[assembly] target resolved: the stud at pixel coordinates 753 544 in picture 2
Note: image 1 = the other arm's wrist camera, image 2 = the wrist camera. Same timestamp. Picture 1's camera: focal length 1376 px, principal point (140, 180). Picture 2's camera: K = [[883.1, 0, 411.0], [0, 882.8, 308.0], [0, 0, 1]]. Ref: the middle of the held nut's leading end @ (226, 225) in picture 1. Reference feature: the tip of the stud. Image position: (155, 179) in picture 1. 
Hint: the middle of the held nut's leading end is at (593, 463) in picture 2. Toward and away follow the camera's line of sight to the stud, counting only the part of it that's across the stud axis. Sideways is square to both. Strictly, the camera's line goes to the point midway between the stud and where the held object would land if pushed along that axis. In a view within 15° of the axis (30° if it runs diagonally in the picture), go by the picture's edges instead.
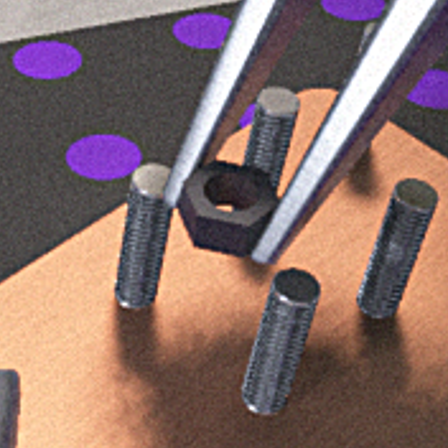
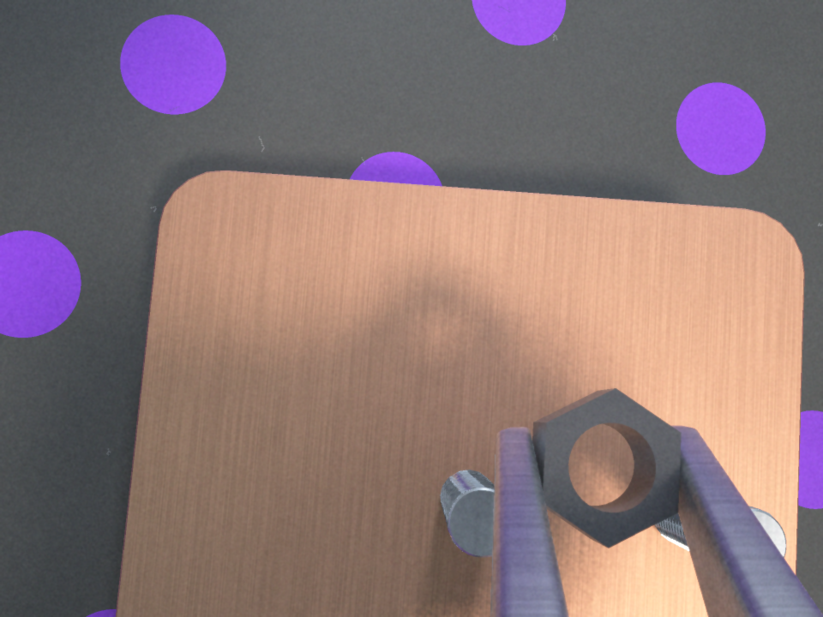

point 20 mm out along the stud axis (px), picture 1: (168, 105)
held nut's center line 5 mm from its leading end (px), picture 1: (229, 205)
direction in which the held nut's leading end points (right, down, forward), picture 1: [-0.07, 0.74, 0.67]
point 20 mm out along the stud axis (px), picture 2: (818, 570)
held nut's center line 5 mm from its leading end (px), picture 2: (604, 465)
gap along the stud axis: 13.1 mm
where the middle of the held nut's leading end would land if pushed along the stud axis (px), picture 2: (574, 457)
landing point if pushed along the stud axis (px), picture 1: (215, 272)
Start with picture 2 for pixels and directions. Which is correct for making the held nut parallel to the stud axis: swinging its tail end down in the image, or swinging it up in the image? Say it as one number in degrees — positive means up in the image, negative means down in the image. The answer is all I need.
-2
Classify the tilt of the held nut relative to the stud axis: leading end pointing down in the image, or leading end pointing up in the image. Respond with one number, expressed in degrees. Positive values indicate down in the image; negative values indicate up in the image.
2
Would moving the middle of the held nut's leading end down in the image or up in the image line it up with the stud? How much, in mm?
down, 2.5 mm
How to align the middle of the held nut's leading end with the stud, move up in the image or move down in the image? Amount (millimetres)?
down, 2.5 mm
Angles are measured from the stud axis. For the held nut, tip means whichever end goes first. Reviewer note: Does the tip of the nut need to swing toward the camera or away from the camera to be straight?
The tip needs to swing 3° away from the camera.
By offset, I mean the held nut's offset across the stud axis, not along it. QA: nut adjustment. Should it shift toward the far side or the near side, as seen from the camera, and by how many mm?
Far side, 27.2 mm
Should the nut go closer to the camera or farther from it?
Farther
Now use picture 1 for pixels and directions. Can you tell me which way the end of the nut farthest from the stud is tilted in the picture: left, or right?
Left
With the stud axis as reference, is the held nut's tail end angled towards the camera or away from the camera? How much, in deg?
away, 1 degree
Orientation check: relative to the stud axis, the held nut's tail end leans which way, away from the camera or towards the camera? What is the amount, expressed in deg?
away, 1 degree
